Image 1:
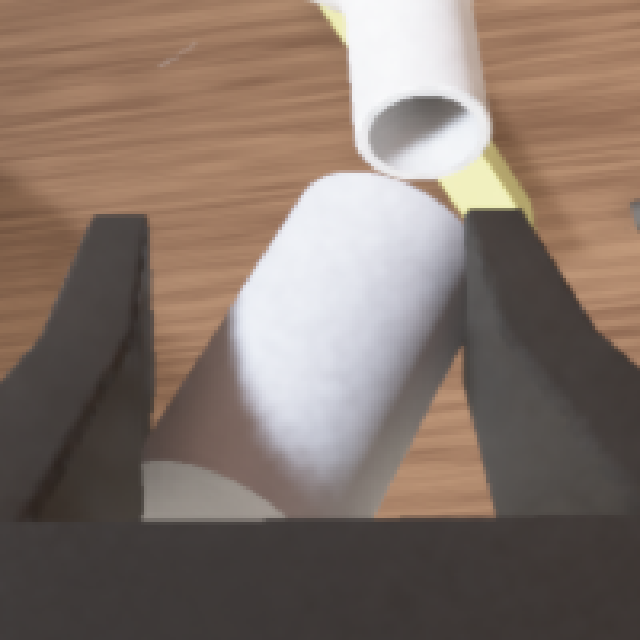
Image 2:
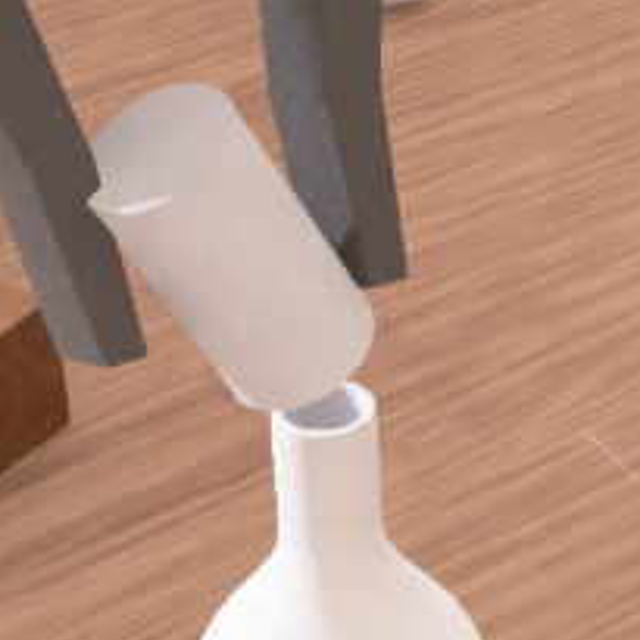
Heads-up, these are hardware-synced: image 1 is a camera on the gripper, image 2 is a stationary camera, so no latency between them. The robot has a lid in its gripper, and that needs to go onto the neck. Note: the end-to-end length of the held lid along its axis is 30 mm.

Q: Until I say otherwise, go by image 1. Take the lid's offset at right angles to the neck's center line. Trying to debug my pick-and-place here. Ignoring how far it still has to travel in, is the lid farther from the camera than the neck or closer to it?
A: Farther
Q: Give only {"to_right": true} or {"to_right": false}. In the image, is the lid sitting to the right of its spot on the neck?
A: {"to_right": false}
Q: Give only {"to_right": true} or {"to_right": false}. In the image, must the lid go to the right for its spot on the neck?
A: {"to_right": true}
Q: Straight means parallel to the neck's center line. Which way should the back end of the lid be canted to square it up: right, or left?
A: It should be canted right.
